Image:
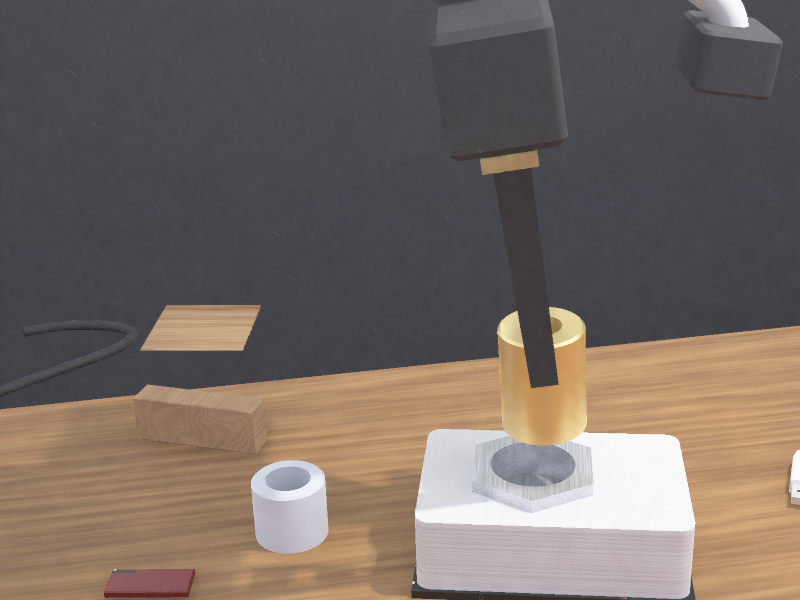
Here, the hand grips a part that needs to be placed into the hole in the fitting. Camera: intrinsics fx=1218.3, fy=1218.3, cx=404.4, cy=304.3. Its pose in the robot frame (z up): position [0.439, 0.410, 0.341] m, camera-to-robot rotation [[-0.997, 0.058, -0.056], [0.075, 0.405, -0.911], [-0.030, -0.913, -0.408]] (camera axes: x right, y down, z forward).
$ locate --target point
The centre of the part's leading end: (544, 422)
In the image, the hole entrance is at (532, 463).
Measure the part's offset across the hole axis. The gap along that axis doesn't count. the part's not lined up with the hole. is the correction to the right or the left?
to the left

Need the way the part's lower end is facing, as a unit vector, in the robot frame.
[-0.05, -0.04, -1.00]

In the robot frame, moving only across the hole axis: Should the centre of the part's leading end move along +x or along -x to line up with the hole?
+x

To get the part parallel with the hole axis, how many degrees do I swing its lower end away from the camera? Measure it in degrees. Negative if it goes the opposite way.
-3

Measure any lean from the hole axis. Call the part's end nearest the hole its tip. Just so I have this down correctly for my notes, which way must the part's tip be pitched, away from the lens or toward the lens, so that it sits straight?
Toward

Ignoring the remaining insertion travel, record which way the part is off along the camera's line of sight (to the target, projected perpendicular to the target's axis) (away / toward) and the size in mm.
Away, 1.3 mm

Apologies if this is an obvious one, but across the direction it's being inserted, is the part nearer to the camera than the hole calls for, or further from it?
further

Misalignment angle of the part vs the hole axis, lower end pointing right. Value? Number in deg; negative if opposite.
3

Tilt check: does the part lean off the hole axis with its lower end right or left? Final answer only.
right
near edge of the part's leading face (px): (544, 445)
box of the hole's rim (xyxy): [490, 442, 575, 486]
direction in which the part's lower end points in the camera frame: [0.08, 0.89, 0.45]
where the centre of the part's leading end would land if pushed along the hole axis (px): (543, 462)
